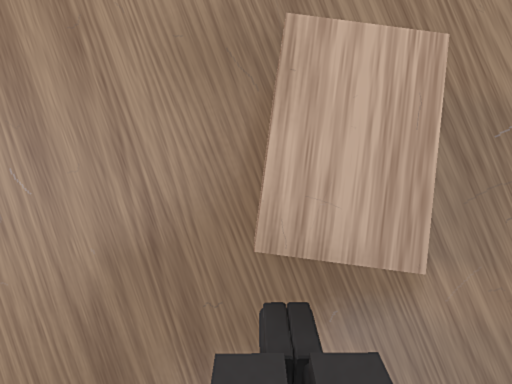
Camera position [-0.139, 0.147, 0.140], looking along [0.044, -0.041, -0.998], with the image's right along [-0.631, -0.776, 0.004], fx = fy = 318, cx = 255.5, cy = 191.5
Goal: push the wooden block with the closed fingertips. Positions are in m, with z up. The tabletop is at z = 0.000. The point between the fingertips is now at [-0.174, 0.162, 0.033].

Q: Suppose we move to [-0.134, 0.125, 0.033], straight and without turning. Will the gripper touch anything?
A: Yes.

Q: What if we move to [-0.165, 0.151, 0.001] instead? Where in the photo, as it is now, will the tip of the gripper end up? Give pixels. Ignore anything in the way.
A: [284, 265]

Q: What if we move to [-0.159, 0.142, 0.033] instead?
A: [303, 249]
